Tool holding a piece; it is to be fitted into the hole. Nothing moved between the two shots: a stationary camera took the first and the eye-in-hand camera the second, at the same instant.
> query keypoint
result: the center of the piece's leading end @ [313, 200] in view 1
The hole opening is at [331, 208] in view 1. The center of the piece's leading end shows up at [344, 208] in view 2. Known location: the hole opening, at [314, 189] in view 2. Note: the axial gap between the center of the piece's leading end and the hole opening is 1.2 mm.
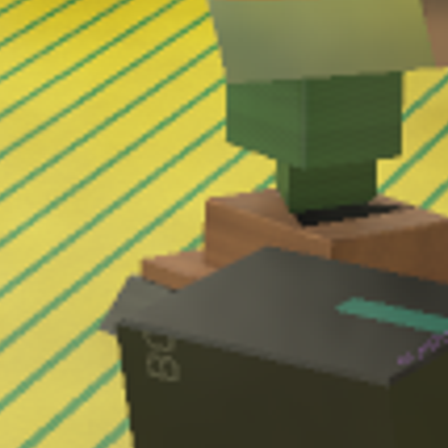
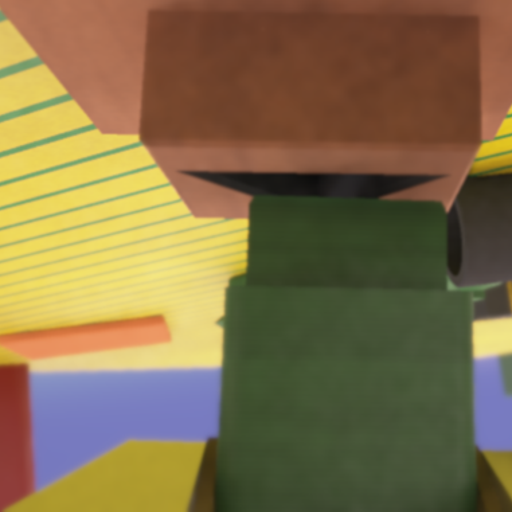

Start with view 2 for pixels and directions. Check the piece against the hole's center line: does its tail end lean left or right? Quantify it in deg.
0 deg
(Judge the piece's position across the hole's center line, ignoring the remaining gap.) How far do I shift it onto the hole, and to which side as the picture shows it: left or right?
2.3 mm to the left
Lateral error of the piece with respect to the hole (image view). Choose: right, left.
Right
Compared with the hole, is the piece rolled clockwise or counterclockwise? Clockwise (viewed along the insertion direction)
Clockwise
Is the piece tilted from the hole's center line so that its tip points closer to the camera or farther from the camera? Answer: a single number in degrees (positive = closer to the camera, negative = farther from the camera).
0
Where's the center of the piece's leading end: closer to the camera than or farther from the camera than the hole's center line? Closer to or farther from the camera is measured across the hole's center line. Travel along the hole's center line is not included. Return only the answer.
Farther
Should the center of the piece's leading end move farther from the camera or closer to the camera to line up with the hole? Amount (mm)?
Closer, 1.1 mm
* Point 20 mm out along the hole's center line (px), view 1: [334, 63]
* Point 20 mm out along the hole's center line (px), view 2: [308, 463]
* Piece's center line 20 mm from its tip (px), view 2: [340, 480]
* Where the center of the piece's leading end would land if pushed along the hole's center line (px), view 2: [344, 193]
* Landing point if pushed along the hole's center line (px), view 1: [312, 208]
